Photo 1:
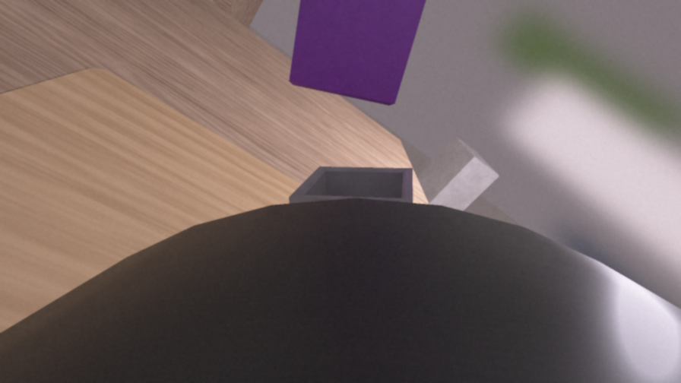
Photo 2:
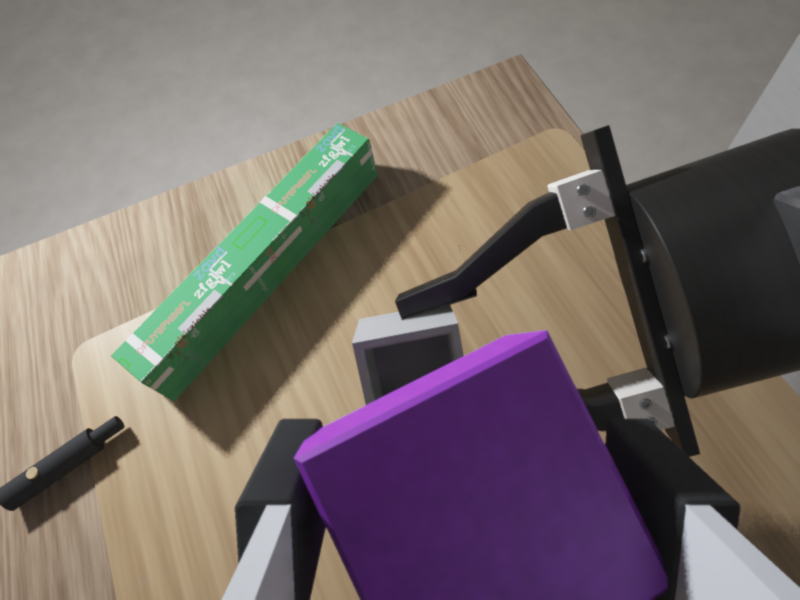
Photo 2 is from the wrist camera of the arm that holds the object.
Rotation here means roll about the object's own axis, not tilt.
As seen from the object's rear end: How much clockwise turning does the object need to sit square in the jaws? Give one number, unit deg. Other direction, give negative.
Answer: +26

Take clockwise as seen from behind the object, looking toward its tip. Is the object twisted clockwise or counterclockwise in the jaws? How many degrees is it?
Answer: counterclockwise, 26°

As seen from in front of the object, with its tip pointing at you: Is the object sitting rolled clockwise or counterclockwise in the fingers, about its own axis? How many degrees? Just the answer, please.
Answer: clockwise, 26°

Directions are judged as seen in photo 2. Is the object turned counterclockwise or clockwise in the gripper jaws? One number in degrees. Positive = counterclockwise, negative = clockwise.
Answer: +26
